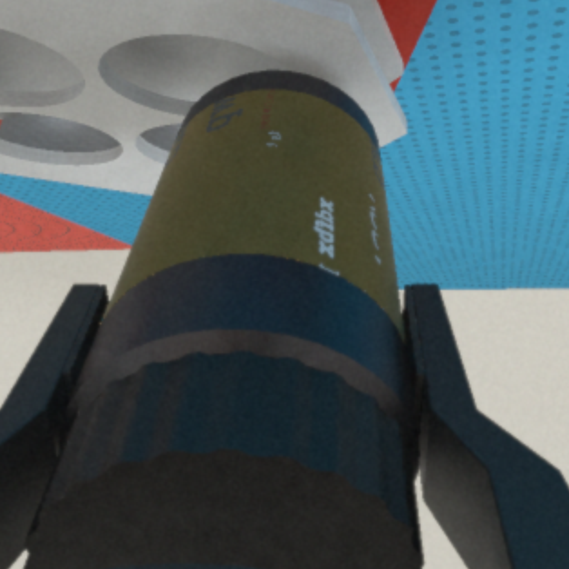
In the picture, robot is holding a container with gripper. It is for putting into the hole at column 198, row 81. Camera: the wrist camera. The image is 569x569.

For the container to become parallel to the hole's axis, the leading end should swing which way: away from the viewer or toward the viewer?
toward
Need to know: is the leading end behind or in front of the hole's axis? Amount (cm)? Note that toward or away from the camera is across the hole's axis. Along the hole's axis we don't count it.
in front, 0.45 cm
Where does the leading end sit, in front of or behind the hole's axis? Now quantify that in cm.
in front, 0.45 cm
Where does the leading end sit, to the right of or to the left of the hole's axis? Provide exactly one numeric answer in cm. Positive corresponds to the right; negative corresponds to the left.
2.54
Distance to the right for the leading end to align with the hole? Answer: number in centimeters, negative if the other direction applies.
-2.54
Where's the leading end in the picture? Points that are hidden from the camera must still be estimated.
(278, 155)
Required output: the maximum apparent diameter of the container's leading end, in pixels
187 px
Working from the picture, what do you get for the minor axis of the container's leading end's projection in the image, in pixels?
155 px
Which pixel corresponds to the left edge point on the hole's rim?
(99, 72)
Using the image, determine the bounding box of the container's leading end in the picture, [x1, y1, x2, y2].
[185, 72, 372, 229]
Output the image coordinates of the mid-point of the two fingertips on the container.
(257, 327)
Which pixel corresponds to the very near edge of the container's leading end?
(296, 74)
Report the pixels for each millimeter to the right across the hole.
3.4
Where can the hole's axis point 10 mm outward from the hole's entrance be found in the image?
(193, 113)
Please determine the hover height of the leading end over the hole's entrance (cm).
2.16 cm
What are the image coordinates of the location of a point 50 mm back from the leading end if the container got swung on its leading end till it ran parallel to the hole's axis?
(262, 378)
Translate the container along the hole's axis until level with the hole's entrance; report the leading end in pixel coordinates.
(284, 83)
